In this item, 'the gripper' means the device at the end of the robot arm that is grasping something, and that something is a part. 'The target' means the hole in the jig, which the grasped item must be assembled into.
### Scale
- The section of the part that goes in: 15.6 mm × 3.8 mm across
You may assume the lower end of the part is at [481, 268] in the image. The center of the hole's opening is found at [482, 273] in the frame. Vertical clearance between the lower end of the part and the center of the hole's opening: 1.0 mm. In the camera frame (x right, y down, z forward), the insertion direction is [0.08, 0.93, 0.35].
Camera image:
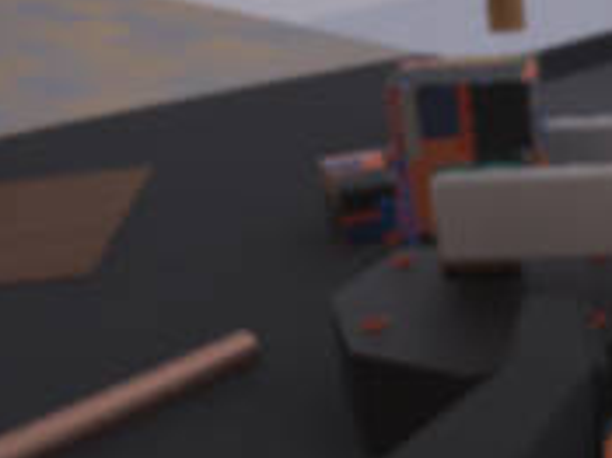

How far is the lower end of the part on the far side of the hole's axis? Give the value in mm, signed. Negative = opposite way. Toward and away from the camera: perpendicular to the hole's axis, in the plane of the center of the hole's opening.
0.0
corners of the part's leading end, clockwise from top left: [446, 265], [520, 263], [518, 271], [443, 273]
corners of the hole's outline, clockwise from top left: [444, 269], [523, 267], [521, 276], [441, 278]
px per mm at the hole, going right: 5.1
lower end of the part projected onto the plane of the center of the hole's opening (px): [482, 273]
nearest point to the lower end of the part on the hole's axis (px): [481, 268]
